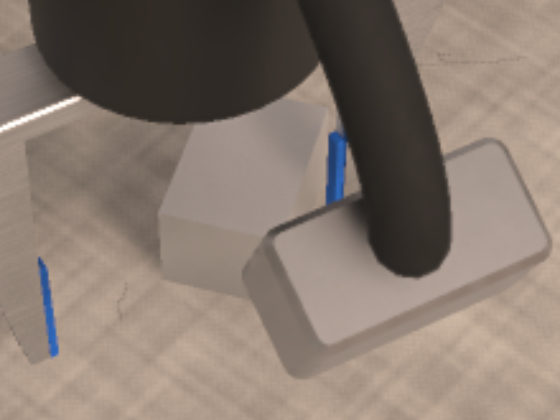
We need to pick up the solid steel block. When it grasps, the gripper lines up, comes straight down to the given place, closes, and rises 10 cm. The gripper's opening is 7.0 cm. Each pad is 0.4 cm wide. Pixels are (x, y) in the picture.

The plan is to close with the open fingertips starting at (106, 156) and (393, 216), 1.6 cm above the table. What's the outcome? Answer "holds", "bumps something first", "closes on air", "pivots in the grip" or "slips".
holds
